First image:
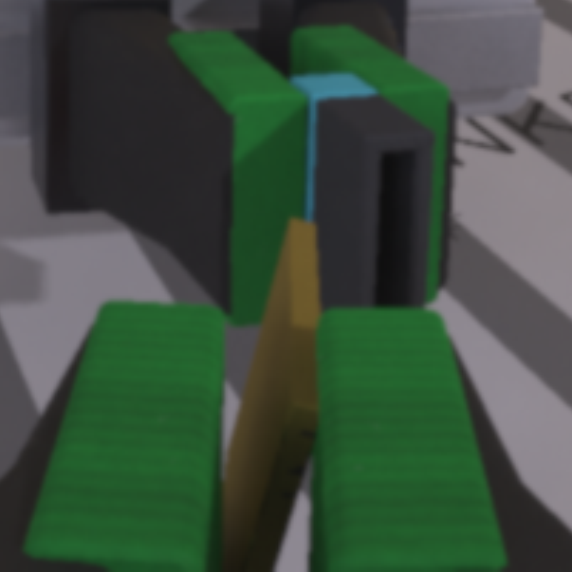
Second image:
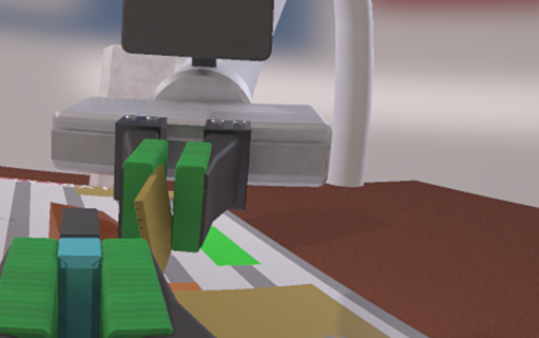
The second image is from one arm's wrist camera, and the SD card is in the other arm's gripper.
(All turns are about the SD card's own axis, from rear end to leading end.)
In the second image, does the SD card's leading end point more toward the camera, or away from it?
Toward
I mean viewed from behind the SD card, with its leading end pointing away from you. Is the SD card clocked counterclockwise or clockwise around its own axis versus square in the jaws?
Clockwise
